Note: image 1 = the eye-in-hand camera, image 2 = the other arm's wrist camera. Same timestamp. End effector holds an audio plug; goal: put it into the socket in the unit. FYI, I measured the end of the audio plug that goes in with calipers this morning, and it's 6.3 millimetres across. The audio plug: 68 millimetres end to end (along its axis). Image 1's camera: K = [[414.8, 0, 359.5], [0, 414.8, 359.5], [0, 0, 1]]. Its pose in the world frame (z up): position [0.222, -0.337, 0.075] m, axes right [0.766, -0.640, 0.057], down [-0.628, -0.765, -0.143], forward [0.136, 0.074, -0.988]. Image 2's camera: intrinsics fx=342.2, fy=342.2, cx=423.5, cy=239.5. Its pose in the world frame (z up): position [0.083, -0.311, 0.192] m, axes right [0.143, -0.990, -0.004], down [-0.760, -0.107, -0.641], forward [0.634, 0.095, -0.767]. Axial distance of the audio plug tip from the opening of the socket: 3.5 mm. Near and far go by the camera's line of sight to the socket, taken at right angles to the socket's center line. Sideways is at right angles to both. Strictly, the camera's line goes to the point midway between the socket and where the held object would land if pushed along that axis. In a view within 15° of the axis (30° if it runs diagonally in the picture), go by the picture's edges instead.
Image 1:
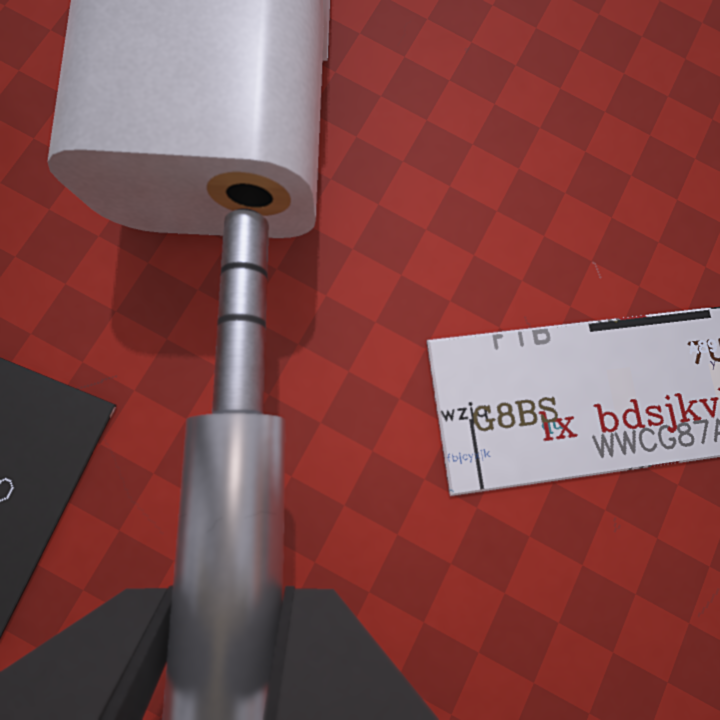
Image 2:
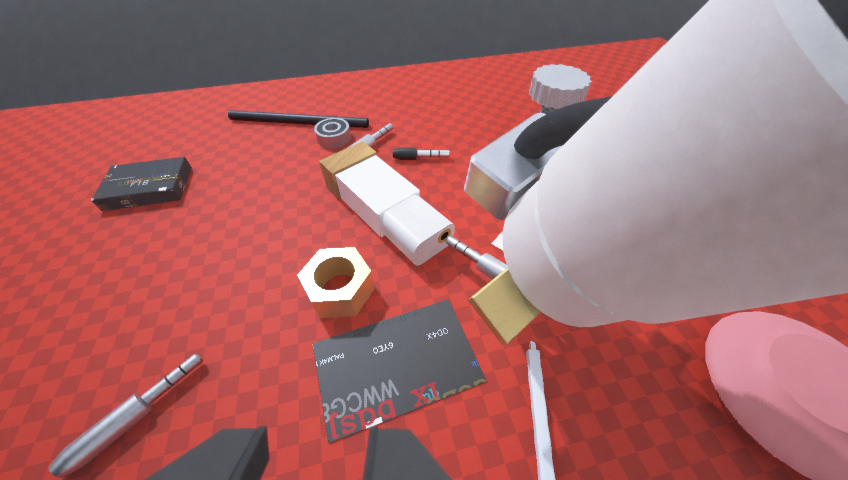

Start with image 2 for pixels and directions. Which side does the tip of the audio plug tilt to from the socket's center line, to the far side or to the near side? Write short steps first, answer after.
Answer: If it were straight, the audio plug would be seen about 64° from end-on
It's seen about 59° from end-on
Its back end leans 64 - 59 = 5° to the near side, so its tip points to the far side
So: far side

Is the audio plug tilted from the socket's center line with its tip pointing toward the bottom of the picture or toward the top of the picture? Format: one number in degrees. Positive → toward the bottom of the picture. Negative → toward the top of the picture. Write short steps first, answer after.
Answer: Tip at (447,238)
30 mm back along its center line: (482,261)
If it were straight, that would be at (480,266)
The difference has a component of 5.2 px toward the top of the picture
At about 1.6 px/mm, that's 5.2 / 1.6 = 3.2 mm
Its back end leans asin(3.2 / 30) = 6° that way, so its tip points toward the bottom of the picture
So: 6
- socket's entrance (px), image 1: (249,195)
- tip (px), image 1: (247,217)
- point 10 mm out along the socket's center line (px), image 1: (245,259)
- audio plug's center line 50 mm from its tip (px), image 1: (229,593)
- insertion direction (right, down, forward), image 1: [0.02, -0.99, 0.14]
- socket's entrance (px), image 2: (444,235)
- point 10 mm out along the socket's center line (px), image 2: (454,244)
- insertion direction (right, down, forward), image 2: [-0.65, -0.58, 0.49]
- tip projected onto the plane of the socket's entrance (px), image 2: (444,235)
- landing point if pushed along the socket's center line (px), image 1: (248,195)
